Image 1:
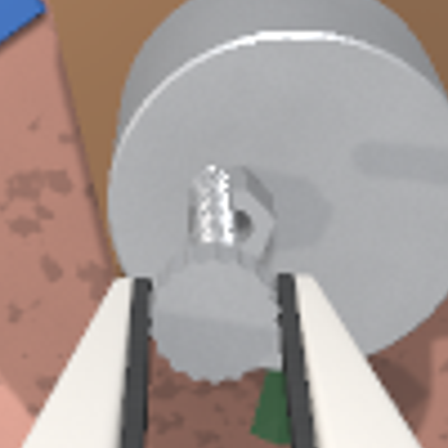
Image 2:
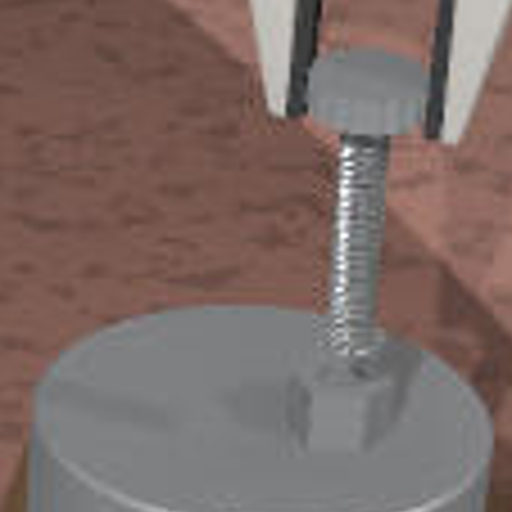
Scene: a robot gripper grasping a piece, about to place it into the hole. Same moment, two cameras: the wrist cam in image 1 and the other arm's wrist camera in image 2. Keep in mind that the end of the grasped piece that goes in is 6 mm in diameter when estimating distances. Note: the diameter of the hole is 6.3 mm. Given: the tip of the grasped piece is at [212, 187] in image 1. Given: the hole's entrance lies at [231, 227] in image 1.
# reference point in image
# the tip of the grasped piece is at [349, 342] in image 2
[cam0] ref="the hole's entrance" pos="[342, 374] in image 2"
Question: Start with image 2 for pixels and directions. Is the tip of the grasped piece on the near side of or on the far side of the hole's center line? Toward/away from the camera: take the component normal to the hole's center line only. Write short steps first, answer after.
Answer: Image 2: tip at [349, 342], hole at [342, 374]
Image 1: tip at [212, 187], hole at [231, 227]
Let g be the gap along the axis, d the offset away from image 2's camera, and s the offset to the right in image 2
s ≈ 0.4 mm
In image 2 it looks 3.8 mm out along the axis: 0.89 g + 0.46 d = 3.8
In image 1 it looks -5.5 mm out along the axis: 0.51 g + 0.85 d + 0.13 s = -5.5
Solving: g = 11.1 mm, d = -13.2 mm
=> Near side
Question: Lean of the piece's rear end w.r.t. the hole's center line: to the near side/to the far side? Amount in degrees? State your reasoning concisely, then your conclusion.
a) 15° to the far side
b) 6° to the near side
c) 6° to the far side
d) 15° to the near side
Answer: If it were straight, the piece would be seen about 63° from end-on
It's seen about 57° from end-on
Its rear end leans 63 - 57 = 6° to the near side, so its tip points to the far side
=> b
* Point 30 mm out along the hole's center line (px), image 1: [238, 352]
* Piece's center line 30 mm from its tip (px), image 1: [214, 292]
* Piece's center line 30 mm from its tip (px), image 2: [366, 123]
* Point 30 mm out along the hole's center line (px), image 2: [363, 158]
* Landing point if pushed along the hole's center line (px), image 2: [341, 425]
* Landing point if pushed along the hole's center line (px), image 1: [211, 150]
